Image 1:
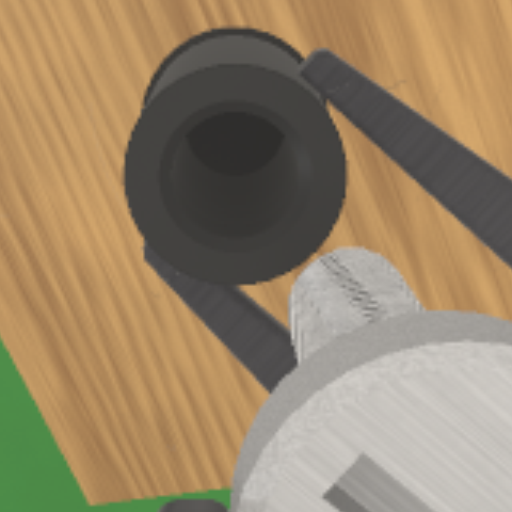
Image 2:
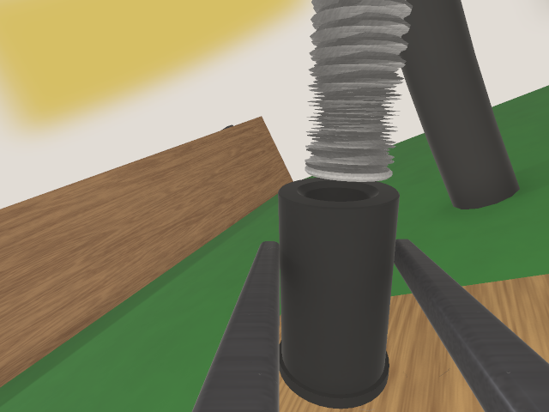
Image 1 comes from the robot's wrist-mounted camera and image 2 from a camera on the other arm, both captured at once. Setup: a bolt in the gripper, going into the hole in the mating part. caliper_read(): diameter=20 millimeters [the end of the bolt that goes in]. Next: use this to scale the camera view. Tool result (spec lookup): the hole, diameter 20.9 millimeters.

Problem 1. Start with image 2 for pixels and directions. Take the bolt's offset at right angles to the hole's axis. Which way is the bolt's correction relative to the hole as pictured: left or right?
Left
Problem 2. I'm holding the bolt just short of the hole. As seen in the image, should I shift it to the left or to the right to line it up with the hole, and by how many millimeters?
To the left, 2 mm
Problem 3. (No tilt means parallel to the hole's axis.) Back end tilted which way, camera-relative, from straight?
Away from the camera.
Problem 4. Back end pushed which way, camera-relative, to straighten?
Toward the camera.
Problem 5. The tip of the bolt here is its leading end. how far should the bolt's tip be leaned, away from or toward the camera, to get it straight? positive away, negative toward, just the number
+3°
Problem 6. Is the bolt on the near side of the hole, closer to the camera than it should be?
Yes
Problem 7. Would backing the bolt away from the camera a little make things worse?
No
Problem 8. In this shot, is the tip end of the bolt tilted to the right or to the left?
It's tilted to the left.
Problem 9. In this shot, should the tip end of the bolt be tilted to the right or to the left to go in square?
It should be tilted to the right.
